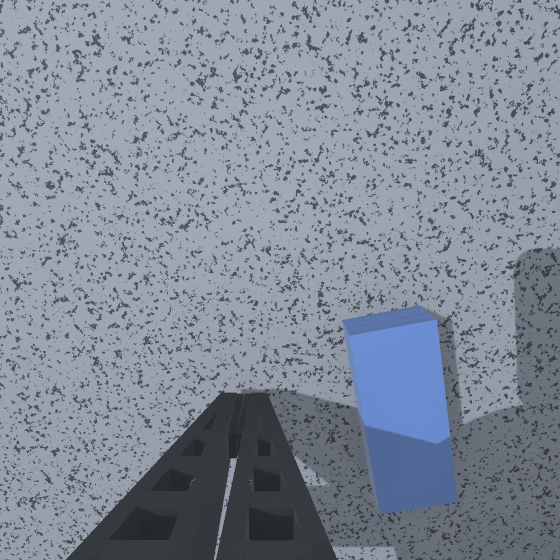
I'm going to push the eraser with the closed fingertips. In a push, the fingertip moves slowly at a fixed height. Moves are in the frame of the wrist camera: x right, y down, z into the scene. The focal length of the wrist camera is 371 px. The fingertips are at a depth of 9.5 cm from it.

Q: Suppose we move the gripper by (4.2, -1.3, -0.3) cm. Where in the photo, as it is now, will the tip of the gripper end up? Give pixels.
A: (414, 356)

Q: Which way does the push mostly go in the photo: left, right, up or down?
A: right

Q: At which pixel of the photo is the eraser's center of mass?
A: (399, 410)

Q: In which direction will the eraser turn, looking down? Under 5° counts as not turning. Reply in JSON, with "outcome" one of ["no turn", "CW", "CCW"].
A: {"outcome": "CW"}
